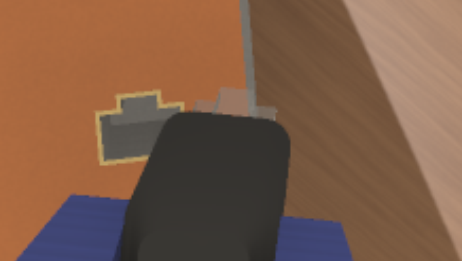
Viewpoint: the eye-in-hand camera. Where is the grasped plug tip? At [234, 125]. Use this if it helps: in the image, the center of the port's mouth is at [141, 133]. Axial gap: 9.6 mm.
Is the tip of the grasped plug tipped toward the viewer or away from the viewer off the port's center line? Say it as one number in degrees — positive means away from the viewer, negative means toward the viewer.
+1
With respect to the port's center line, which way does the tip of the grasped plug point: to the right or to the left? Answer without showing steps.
Right
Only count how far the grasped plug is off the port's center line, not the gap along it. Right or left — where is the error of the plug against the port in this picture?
Right
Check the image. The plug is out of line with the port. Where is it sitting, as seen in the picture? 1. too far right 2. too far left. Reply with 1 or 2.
1
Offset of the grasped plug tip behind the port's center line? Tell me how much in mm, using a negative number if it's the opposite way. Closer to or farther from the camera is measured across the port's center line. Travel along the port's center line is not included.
-5
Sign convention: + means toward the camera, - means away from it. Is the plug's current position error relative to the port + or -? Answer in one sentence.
The error is +.
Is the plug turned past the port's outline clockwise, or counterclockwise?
clockwise
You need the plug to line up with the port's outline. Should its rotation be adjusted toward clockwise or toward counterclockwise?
It should be adjusted toward counterclockwise.
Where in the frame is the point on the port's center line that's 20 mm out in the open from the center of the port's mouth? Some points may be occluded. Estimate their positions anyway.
[134, 186]
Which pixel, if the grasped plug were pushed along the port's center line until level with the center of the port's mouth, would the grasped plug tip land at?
[233, 103]
